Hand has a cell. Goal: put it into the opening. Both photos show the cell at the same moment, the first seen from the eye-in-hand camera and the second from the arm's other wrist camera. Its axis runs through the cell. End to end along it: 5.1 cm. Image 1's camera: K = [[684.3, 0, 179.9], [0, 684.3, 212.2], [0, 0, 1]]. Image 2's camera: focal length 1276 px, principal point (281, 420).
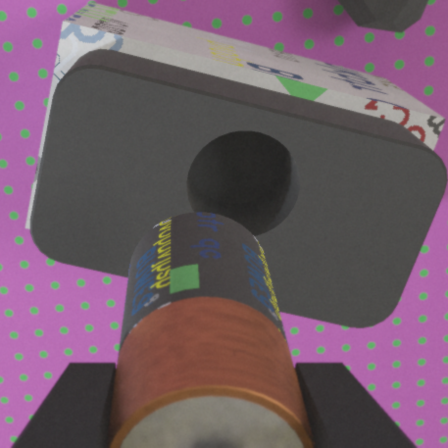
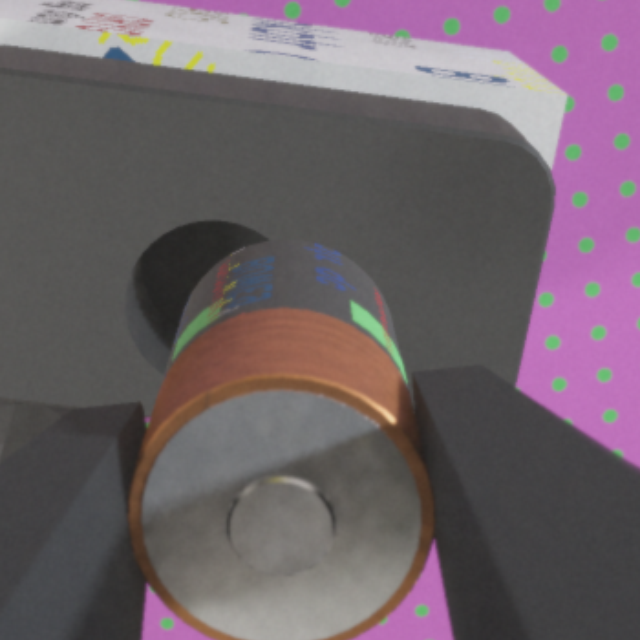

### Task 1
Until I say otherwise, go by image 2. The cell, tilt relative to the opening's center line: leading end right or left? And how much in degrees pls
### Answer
1° right
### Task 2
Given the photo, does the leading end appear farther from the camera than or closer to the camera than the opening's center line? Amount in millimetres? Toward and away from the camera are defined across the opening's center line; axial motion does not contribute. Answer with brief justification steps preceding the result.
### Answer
Image 2: leading end at (286, 344), opening at (214, 308)
Image 1: leading end at (198, 274), opening at (243, 185)
Let g be the gap along the axis, d the offset away from image 2's camera, and s the offset to the right in image 2
s ≈ 10.0 mm
In image 2 it looks 2.9 mm out along the axis: 0.31 g + 0.95 d - 0.08 s = 2.9
In image 1 it looks 14.0 mm out along the axis: 0.34 g - 0.83 d - 0.43 s = 14.0
Solving: g = 35.3 mm, d = -7.6 mm
Answer: 7.6 mm closer
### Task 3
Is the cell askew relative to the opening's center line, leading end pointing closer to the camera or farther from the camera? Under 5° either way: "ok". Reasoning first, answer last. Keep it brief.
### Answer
If it were straight, the cell would be seen about 19° from end-on
It's seen about 17° from end-on
Its tail end leans 19 - 17 = 2° closer to the camera, so its leading end points farther from the camera
Answer: ok
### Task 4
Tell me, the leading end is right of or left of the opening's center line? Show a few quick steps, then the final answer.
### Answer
Leading end at (286, 344), opening at (214, 308)
Gap along the axis ≈ 35.2 mm
Pushed straight in, it lands at (286, 265)
Its miss has a component of 68.1 px right
Scale that way ≈ 6.81 px/mm
Offset = 68.1 / 6.81 = 10.0 mm
Answer: Right
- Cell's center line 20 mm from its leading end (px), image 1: (202, 334)
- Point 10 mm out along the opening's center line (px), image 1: (247, 200)
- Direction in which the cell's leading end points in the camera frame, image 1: [-0.01, -0.40, 0.92]
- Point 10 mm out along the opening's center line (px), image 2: (210, 329)
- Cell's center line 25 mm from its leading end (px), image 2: (284, 417)
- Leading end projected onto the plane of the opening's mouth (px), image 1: (194, 206)
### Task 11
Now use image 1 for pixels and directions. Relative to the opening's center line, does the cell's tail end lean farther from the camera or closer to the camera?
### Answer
Farther
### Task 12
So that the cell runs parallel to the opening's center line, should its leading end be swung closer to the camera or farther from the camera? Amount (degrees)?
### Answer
2° farther
